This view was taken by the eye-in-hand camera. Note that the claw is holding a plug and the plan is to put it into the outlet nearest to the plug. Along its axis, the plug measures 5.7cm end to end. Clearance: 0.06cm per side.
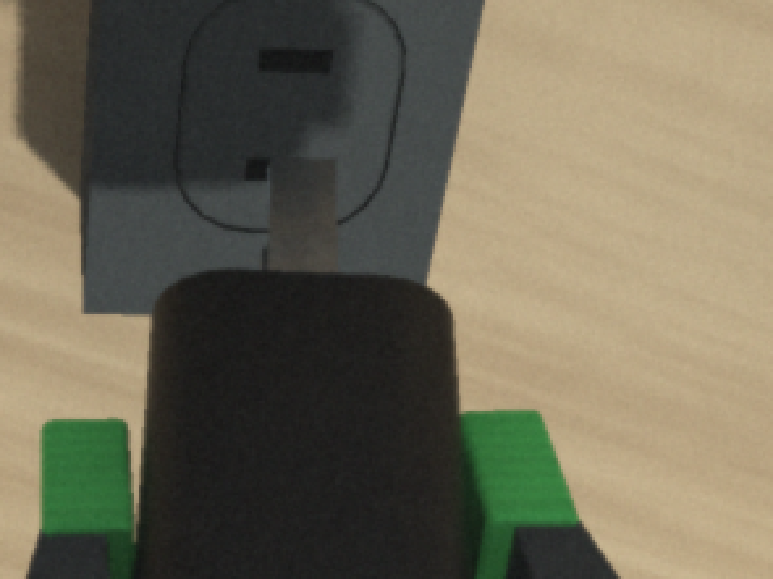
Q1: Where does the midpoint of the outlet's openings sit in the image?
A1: (287, 117)
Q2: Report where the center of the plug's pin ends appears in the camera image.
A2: (297, 207)
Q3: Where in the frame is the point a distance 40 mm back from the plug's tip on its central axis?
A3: (296, 540)
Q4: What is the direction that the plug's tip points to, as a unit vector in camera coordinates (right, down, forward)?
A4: [0.08, -0.79, 0.60]
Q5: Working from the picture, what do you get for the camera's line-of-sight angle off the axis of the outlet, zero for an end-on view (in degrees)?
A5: 29.1°
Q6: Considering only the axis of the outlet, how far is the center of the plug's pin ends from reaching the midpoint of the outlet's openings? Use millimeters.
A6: 13 mm
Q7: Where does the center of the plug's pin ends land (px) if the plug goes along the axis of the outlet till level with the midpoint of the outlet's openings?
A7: (283, 144)
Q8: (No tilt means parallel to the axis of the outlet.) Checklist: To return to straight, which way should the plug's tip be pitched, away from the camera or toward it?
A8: The tip should be pitched 12.3° away from the camera.
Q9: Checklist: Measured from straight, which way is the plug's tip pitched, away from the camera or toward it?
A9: The tip is pitched 12.3° toward the camera.
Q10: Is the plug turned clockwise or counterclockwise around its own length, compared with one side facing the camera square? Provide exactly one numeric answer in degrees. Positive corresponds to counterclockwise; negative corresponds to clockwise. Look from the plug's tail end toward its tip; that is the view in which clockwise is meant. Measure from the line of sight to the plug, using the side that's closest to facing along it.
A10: -4.4
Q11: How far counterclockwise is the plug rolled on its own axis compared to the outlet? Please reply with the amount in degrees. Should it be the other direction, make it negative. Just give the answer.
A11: +3.5
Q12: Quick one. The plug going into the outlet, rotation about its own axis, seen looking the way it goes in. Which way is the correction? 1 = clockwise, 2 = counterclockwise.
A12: 1
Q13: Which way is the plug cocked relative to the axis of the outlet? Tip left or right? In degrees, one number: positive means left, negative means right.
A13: -8.8
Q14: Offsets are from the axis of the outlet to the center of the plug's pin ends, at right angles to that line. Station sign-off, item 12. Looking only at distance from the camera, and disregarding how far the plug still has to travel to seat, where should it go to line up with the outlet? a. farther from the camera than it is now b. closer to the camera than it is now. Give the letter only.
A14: b
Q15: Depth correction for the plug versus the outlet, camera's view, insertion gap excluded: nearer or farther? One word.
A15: nearer
